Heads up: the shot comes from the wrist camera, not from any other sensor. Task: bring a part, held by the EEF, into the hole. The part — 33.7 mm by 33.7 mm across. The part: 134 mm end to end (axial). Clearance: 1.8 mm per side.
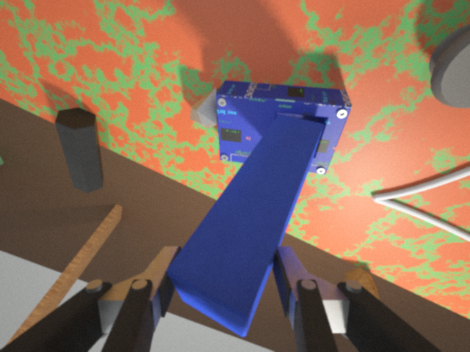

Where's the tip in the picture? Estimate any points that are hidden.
(296, 137)
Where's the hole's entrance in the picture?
(296, 136)
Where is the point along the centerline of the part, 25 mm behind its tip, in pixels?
(287, 154)
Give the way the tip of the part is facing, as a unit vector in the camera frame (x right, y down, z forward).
[0.45, -0.63, 0.64]
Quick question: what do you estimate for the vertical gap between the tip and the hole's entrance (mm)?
4.3
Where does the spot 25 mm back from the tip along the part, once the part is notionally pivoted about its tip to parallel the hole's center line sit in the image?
(296, 156)
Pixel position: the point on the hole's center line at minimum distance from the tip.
(296, 139)
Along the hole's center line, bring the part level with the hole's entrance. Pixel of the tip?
(296, 134)
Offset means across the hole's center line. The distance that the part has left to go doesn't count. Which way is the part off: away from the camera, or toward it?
toward
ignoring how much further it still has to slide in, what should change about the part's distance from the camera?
make it farther
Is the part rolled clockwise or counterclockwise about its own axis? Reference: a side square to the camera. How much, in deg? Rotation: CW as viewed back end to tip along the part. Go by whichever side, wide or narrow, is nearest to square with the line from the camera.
12° counterclockwise
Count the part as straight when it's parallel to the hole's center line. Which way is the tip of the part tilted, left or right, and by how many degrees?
Right, 14 degrees
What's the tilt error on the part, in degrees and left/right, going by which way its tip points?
14° right
